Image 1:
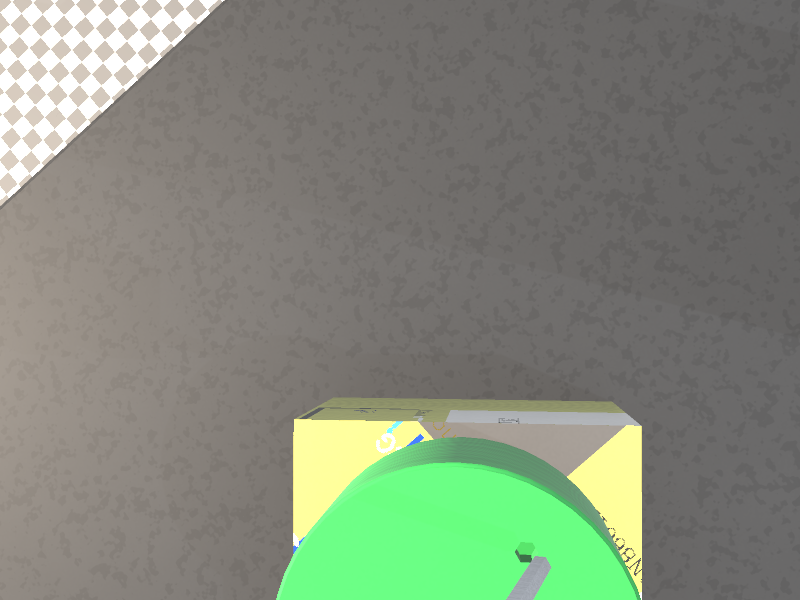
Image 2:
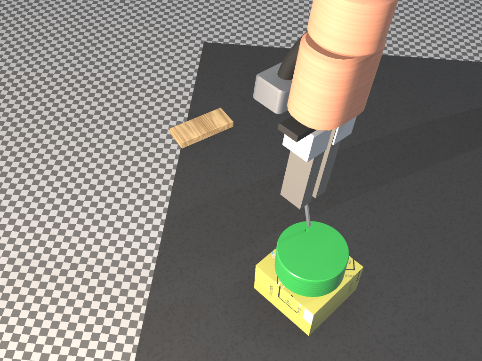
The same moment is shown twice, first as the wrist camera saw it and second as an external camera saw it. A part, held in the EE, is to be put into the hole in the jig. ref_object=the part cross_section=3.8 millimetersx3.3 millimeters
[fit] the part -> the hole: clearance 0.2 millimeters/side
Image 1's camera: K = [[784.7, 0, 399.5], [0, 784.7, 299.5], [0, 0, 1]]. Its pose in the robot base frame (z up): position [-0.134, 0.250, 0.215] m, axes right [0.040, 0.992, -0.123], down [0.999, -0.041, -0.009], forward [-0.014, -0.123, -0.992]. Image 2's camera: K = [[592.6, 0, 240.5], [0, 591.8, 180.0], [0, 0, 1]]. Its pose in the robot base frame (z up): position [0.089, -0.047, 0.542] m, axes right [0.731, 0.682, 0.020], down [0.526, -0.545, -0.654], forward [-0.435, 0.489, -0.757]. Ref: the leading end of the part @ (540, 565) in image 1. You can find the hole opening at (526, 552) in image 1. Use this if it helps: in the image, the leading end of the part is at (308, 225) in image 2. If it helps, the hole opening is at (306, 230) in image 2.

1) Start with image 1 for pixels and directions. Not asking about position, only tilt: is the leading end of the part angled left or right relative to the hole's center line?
right
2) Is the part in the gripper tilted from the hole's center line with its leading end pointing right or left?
right
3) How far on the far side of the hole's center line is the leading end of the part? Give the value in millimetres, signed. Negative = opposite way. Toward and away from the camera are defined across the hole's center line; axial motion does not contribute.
0
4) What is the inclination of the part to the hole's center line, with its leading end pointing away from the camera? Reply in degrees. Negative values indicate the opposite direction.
3
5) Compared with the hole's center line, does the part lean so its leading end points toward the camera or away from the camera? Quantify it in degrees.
3° away
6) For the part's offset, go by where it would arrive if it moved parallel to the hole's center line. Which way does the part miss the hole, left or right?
right
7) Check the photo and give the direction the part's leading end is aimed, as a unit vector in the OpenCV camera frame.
[0.35, 0.03, 0.94]
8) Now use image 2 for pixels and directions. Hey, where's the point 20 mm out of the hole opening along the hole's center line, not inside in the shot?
(308, 218)
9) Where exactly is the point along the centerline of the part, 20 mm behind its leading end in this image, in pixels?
(307, 215)
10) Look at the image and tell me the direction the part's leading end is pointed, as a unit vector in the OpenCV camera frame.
[0.15, 0.53, 0.84]
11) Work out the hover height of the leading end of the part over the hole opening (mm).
7
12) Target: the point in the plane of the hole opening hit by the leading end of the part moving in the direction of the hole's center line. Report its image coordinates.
(308, 229)
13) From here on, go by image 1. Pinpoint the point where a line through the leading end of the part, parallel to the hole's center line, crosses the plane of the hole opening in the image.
(538, 553)
